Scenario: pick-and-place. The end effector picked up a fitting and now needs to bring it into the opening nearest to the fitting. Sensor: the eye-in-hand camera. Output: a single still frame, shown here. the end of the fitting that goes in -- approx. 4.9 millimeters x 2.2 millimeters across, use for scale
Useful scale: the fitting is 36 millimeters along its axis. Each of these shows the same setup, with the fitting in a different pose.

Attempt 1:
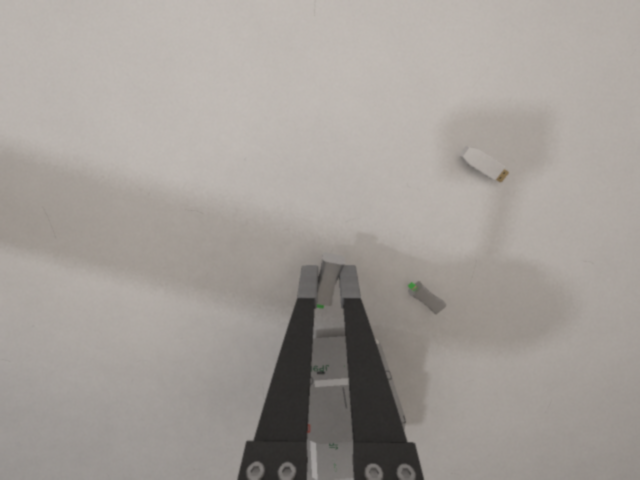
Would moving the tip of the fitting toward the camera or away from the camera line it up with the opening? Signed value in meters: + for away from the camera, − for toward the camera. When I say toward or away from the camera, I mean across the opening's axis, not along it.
0.0029

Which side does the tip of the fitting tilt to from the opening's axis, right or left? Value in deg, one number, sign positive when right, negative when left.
-13.2

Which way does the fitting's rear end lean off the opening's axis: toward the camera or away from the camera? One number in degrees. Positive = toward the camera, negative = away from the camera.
5.0
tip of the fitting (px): (319, 307)
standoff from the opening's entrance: 0.0588 m

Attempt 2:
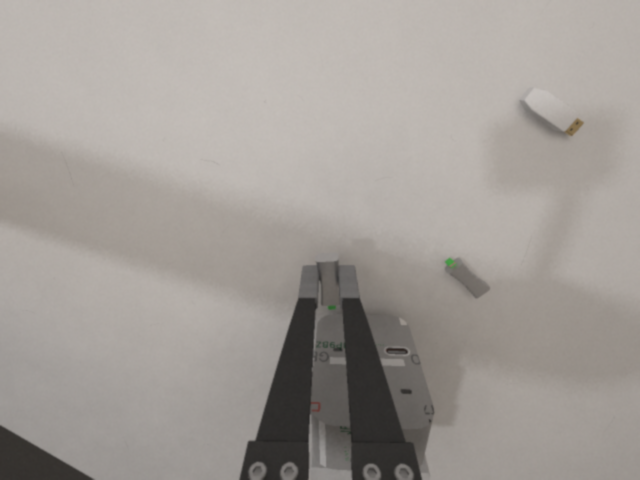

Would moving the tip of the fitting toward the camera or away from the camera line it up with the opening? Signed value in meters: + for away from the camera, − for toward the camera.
-0.0062

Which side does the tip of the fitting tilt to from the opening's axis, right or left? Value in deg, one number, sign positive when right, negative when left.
4.1

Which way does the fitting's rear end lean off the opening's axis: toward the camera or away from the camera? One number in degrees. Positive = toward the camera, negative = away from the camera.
2.4
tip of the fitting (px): (331, 308)
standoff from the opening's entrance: 0.0262 m
